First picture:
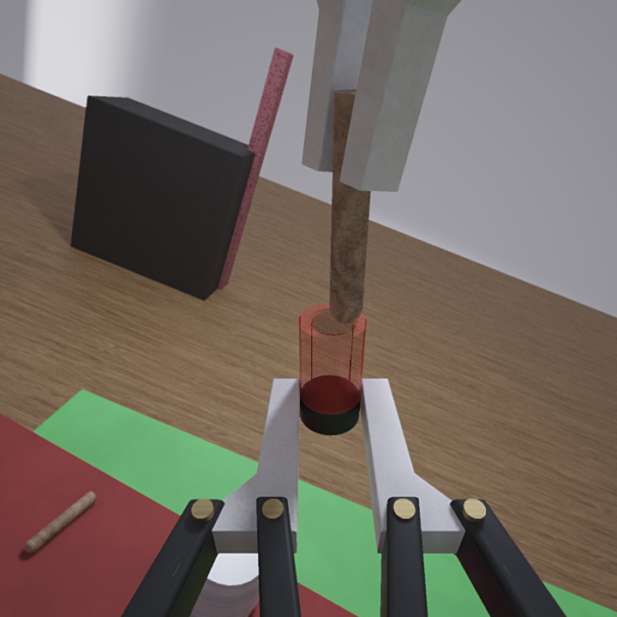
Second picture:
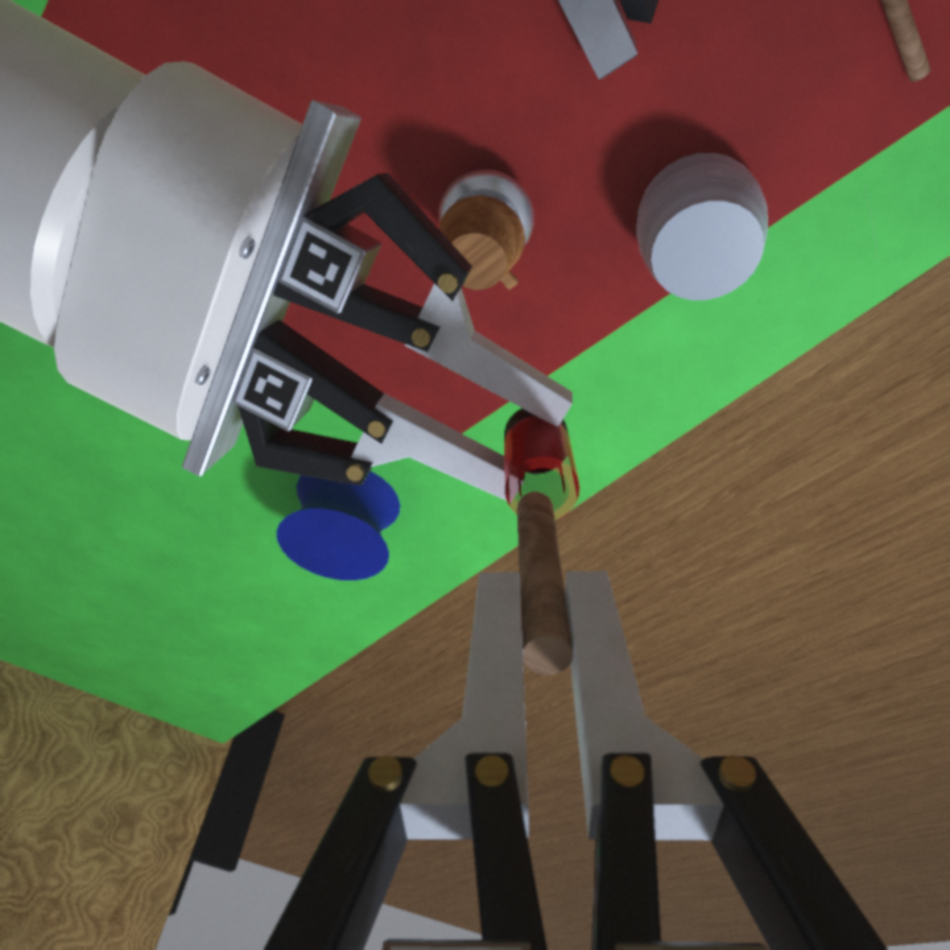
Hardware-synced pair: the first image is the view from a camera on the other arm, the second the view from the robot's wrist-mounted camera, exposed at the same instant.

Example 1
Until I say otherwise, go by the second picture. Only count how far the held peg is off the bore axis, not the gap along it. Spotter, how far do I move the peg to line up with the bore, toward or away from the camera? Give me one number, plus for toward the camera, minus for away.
+3 mm

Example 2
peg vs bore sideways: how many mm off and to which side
2 mm, left

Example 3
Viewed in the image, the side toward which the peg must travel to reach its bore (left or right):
Right

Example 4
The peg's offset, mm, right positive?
-2 mm
